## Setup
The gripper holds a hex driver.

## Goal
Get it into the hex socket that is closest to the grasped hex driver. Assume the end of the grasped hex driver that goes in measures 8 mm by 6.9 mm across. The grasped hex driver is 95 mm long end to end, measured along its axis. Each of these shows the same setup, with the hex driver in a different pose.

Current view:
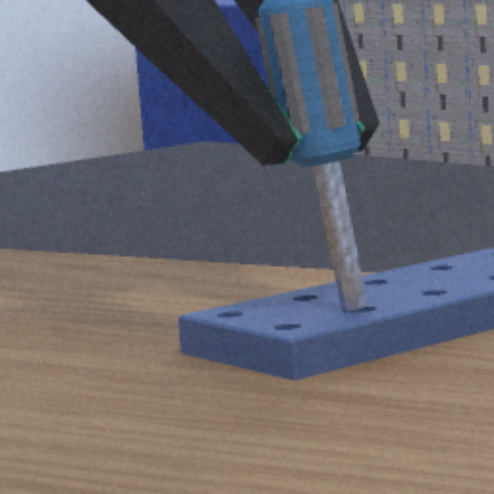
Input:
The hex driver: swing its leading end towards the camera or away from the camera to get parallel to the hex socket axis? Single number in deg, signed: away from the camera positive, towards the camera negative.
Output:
+2

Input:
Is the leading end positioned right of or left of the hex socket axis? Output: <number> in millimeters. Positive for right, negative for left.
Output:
-3
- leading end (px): (354, 309)
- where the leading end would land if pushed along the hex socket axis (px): (355, 311)
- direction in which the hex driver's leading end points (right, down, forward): [0.17, 0.97, 0.19]

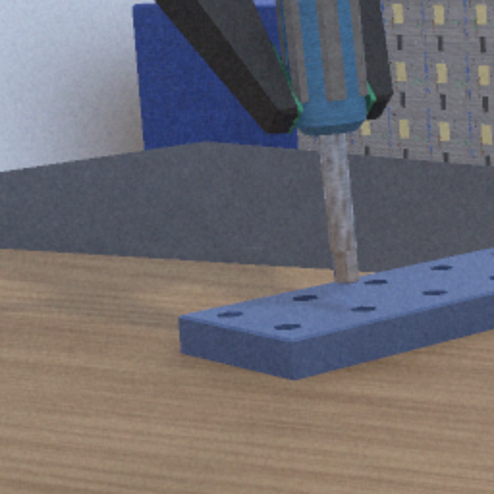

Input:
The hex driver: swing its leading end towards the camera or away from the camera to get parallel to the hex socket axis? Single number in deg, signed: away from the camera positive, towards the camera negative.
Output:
0

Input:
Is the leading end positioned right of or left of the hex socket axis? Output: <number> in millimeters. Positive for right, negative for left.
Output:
-4
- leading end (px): (347, 282)
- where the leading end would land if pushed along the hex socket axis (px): (349, 312)
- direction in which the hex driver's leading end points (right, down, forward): [0.08, 0.97, 0.22]

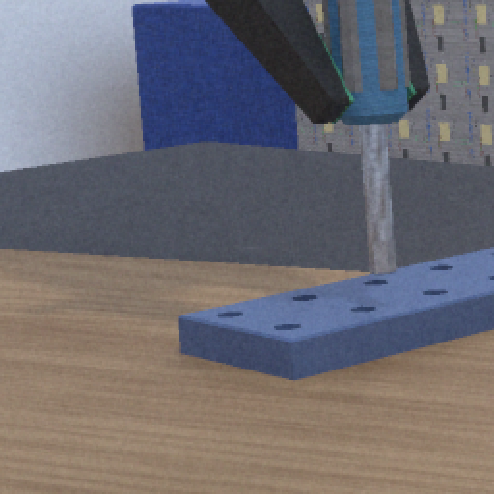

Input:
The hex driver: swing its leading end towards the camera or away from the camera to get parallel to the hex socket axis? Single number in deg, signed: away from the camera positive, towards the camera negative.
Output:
+2

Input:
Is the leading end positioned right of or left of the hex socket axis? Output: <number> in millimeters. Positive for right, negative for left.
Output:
+6
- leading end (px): (383, 273)
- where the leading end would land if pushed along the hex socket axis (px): (385, 307)
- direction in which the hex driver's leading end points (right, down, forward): [0.06, 0.98, 0.18]

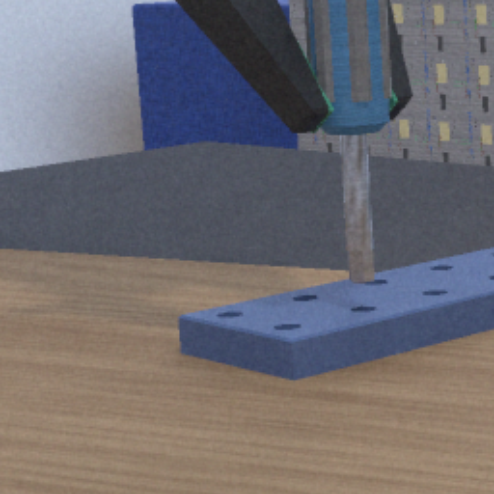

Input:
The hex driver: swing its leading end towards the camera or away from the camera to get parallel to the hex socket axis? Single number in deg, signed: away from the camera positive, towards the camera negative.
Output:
0

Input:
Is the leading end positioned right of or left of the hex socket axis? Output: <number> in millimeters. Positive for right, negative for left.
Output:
0
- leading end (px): (362, 281)
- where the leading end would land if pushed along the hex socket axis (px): (363, 309)
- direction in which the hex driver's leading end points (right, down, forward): [0.04, 0.97, 0.22]

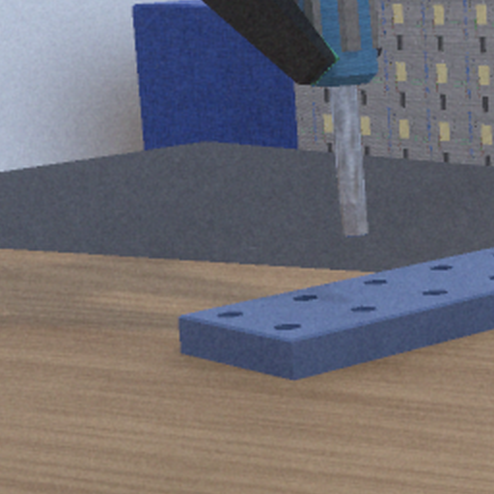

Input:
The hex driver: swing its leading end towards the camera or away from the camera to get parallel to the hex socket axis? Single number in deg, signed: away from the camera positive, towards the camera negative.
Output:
+2

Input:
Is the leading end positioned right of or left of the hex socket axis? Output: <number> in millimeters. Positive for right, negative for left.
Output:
-1
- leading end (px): (355, 235)
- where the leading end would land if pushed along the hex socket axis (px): (359, 307)
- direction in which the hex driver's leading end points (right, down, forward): [0.07, 0.98, 0.19]

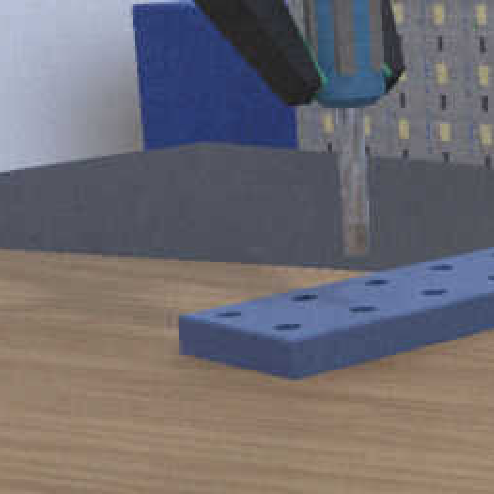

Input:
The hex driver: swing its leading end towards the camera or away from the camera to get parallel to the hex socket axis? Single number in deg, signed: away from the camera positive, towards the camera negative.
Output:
-1

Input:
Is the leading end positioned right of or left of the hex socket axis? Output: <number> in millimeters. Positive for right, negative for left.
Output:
-1
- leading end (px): (358, 255)
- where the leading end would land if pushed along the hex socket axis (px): (361, 308)
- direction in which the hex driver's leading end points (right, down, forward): [0.04, 0.97, 0.24]

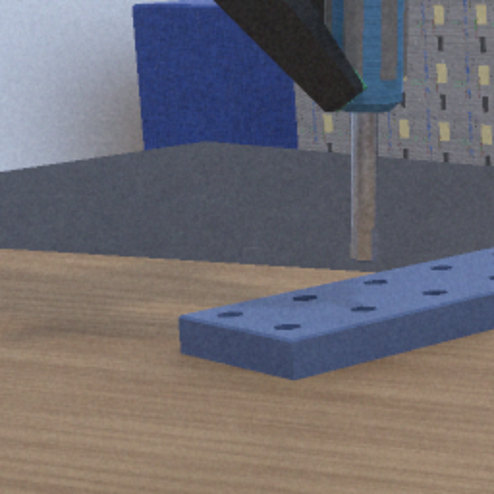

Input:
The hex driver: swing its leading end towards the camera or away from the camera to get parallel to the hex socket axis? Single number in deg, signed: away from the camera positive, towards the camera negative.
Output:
-3

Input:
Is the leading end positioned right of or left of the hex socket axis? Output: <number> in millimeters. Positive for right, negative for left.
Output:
+1
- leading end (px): (363, 259)
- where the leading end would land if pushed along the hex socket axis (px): (367, 310)
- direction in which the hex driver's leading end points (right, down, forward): [-0.03, 0.96, 0.27]

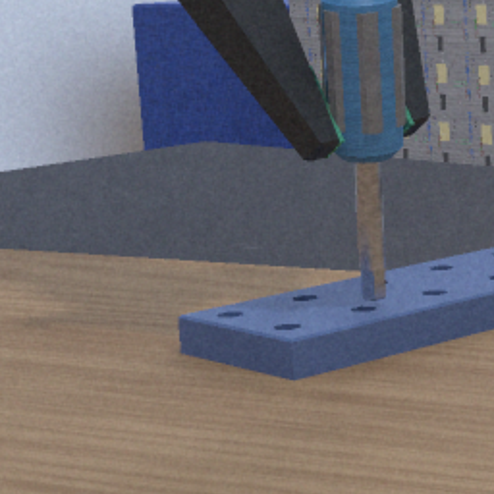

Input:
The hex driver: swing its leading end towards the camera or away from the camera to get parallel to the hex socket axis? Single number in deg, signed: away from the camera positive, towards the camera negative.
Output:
-11

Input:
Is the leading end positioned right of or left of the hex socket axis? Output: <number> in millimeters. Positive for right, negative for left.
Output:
+3
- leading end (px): (374, 297)
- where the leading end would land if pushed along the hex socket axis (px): (374, 306)
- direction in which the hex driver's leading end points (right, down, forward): [0.01, 0.92, 0.40]
